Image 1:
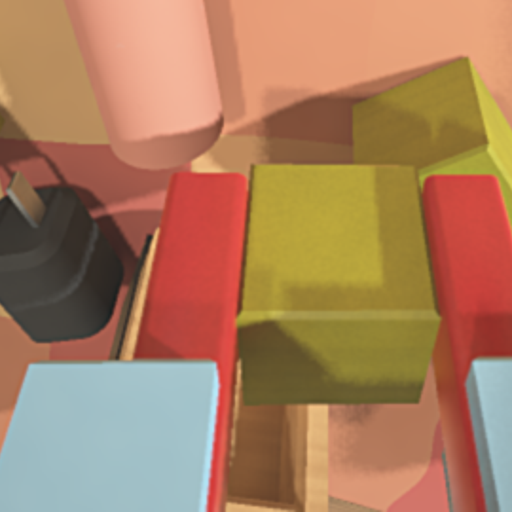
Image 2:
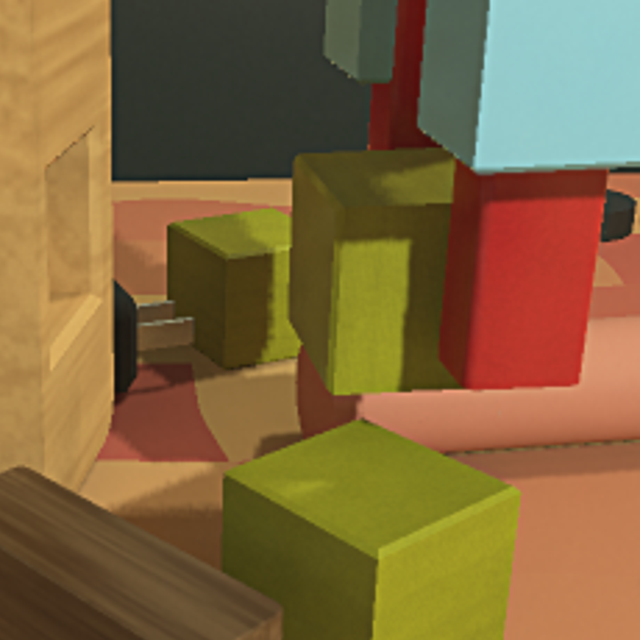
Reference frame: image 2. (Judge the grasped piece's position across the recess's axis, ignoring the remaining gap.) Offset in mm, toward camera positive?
8 mm
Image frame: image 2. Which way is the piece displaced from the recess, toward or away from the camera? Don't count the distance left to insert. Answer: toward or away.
toward
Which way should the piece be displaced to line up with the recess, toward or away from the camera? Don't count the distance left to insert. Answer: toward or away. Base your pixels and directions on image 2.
away
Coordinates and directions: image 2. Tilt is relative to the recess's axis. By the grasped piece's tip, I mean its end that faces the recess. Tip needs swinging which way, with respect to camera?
Away from the camera.
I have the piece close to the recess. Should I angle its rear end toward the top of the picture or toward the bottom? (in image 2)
Bottom
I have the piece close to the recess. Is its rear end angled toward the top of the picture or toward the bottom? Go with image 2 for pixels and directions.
Top
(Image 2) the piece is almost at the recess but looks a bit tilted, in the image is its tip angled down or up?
its tip is angled down.
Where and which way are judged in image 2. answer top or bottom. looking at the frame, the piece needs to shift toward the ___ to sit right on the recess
top
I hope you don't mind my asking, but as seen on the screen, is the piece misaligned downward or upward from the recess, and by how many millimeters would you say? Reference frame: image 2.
Downward, 2 mm
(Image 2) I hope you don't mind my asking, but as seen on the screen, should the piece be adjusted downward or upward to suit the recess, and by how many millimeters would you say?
Upward, 2 mm
